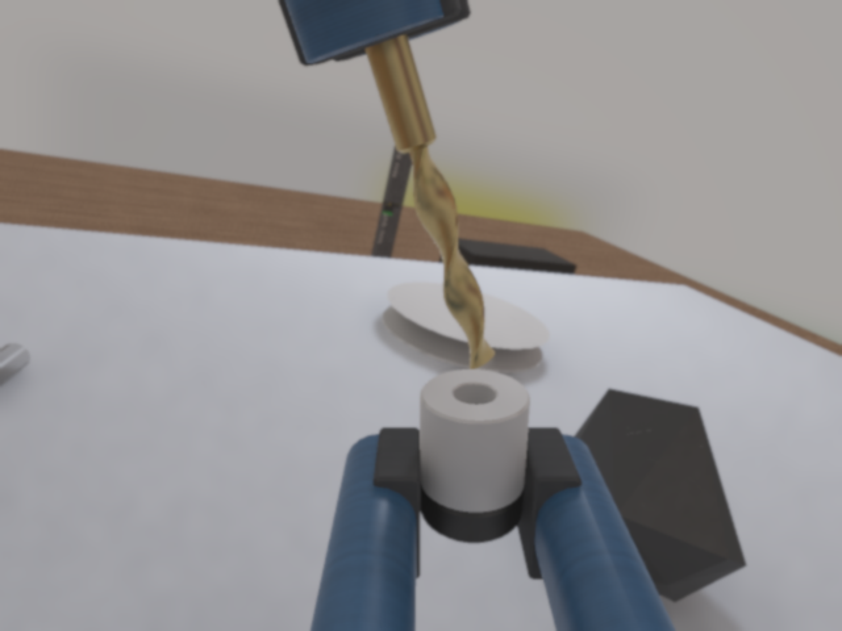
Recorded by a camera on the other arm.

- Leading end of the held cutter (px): (482, 360)
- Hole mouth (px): (474, 392)
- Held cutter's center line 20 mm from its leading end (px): (446, 243)
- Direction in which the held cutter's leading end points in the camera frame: [0.30, 0.89, 0.35]
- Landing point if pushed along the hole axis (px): (480, 393)
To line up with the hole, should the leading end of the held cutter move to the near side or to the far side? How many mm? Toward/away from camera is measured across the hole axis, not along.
Far side, 0.2 mm
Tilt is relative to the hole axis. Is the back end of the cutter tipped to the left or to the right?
left
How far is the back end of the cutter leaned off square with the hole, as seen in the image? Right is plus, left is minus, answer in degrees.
-17.1°
